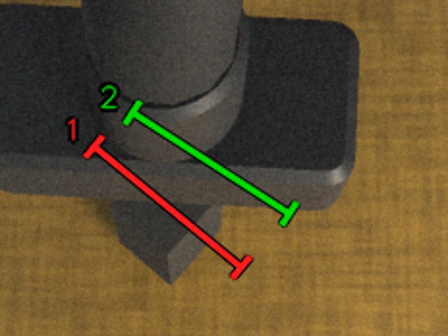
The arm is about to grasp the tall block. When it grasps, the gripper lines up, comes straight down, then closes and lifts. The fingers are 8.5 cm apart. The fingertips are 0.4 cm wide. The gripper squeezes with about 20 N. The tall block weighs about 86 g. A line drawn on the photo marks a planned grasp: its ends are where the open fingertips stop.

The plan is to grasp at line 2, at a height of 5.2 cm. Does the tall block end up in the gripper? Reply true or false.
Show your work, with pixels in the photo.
Open fingertips: (132, 112) and (289, 213)
Way in: clear.
Between the pads: nothing. They close 0.7 cm to the side of it.
Answer: false
